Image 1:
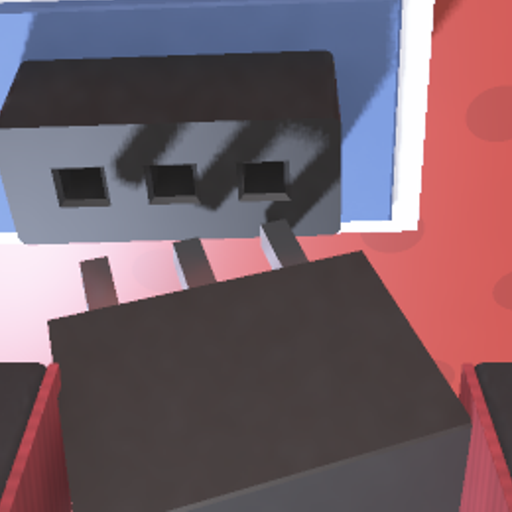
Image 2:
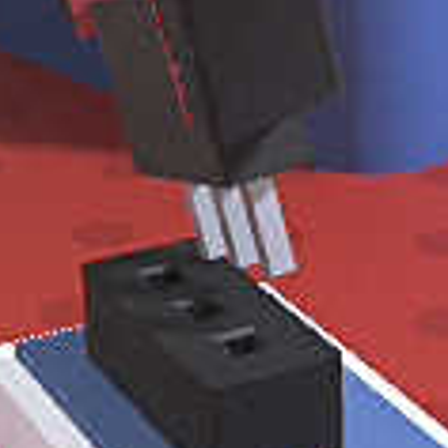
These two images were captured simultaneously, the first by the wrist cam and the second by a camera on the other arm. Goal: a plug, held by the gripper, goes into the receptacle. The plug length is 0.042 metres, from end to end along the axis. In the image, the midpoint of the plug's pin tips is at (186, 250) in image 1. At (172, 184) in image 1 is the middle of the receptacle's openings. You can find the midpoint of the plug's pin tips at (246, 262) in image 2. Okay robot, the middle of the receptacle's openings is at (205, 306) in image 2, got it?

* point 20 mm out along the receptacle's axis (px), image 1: (156, 304)
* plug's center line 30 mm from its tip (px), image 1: (252, 427)
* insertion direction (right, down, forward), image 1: [-0.01, -0.55, 0.83]
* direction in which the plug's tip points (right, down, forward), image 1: [-0.31, -0.42, 0.85]
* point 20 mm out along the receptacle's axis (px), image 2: (200, 178)
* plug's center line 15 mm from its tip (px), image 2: (219, 164)
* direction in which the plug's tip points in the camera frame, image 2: [0.27, 0.96, 0.12]
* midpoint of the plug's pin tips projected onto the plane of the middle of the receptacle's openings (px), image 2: (247, 291)
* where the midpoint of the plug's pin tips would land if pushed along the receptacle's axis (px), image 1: (189, 225)
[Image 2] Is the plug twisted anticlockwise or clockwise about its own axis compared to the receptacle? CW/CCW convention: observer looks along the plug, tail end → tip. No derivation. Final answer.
clockwise
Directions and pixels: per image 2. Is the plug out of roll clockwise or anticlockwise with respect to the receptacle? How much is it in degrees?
clockwise, 3°
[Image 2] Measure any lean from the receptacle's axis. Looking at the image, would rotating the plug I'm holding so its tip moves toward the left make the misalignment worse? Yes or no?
No
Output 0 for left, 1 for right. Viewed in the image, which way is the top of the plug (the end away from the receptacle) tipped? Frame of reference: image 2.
0
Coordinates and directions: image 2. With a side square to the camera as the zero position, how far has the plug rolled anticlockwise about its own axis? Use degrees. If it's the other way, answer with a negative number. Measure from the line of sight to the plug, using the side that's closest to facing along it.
20
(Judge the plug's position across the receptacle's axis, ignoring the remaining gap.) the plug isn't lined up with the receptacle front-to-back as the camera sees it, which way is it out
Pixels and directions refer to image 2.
back, away from the camera
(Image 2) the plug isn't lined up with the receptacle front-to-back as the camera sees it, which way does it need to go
forward, toward the camera
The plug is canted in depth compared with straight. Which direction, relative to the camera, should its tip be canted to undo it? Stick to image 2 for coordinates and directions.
Away from the camera
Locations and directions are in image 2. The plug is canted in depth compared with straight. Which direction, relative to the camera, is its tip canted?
Toward the camera
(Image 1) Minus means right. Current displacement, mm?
-3 mm
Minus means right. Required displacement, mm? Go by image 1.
3 mm
